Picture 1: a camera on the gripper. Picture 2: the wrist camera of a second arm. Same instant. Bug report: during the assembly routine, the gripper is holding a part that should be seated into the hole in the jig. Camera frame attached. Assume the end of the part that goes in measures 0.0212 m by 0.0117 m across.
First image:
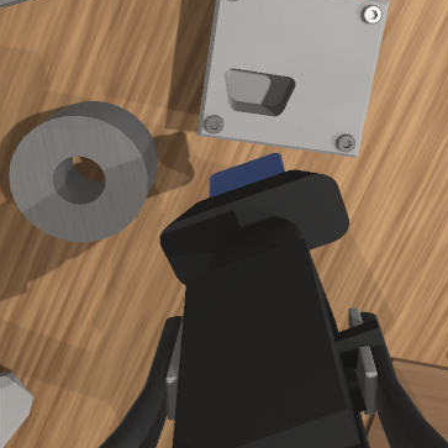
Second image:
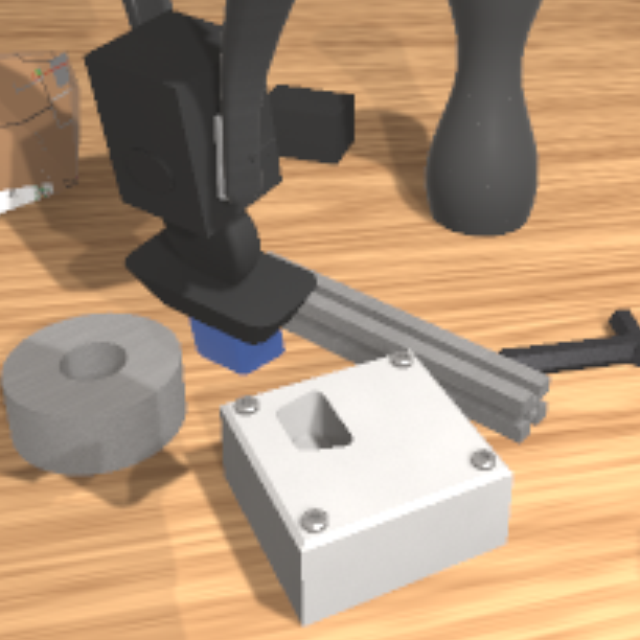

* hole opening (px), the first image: [258, 93]
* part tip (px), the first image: [250, 178]
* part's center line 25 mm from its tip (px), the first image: [256, 234]
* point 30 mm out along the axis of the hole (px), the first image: [260, 118]
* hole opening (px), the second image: [311, 422]
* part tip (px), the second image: [236, 350]
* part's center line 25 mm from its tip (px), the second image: [219, 269]
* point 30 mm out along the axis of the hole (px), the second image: [310, 326]
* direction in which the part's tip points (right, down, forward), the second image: [0.00, 0.81, 0.59]
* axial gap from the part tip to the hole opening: 28.8 mm
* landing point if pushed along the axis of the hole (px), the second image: [241, 445]
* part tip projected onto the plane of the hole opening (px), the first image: [250, 145]

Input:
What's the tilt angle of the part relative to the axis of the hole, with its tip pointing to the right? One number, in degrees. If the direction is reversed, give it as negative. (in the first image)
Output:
-3

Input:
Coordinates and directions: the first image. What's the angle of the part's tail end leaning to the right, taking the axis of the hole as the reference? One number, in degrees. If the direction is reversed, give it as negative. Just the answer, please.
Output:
3

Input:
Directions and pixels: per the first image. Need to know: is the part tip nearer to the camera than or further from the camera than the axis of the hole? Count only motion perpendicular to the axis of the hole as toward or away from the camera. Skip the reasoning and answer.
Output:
further

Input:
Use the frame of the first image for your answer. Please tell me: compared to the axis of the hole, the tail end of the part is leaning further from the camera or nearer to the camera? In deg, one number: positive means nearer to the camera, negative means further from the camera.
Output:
-9

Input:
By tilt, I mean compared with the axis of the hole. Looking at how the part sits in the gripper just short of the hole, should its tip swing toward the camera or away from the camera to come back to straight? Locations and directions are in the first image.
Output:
Its tip should swing 9° away from the camera.

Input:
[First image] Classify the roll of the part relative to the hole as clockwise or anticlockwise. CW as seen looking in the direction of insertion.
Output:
anticlockwise

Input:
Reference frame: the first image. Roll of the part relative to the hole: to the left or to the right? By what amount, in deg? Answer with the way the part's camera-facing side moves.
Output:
28° left

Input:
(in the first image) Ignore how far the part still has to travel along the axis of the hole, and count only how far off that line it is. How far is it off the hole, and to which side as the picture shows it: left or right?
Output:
3.4 mm to the left

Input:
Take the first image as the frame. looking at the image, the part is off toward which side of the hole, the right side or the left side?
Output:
the left side

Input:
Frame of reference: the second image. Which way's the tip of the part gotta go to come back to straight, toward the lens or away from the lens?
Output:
Toward

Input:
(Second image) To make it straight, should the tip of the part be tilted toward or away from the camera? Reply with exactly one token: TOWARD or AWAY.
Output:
TOWARD

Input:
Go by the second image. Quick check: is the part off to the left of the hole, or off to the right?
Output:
It's off to the left.

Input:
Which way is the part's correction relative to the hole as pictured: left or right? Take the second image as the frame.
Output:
Right

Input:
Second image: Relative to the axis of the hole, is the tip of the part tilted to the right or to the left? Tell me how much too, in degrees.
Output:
6° right

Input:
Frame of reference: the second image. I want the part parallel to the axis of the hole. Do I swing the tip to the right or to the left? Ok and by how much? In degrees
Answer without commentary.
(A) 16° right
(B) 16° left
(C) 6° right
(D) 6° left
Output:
D
